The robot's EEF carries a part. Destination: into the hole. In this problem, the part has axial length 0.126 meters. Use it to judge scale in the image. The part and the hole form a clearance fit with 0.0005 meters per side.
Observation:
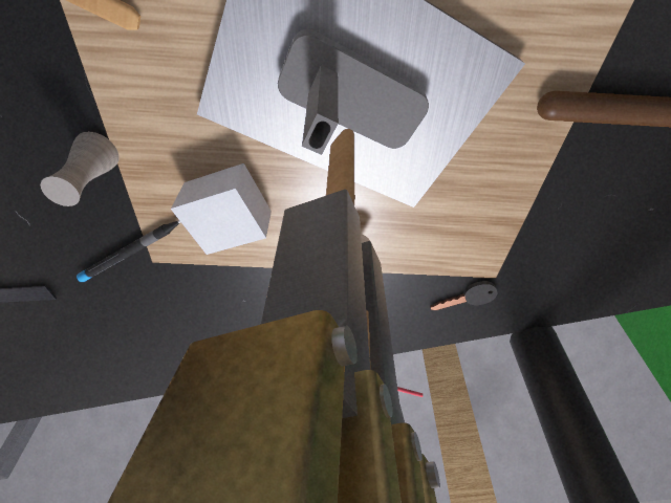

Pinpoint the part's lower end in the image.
[342, 136]

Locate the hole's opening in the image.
[319, 135]

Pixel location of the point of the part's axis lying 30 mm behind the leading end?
[340, 179]

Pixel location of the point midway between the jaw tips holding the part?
[335, 238]

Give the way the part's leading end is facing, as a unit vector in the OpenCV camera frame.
[0.03, -0.67, 0.74]

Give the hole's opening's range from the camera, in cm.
15.9 cm

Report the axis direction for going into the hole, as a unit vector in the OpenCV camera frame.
[0.00, -0.68, 0.73]

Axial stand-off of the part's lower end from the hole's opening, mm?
7 mm

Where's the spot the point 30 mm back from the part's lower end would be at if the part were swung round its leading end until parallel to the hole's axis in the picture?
[343, 180]

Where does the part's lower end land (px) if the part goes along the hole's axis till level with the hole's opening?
[342, 127]

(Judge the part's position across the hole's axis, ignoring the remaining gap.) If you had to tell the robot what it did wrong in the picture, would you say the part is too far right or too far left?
I'd say it's too far right.

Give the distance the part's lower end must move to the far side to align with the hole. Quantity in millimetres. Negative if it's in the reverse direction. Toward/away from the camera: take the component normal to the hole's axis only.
3

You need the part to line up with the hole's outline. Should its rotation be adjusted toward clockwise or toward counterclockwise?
It should be adjusted toward counterclockwise.

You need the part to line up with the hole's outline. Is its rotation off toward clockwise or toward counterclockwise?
It's off toward clockwise.

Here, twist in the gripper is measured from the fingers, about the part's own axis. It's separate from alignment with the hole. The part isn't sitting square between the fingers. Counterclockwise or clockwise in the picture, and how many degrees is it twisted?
Counterclockwise, 28°

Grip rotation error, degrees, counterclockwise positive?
+28°
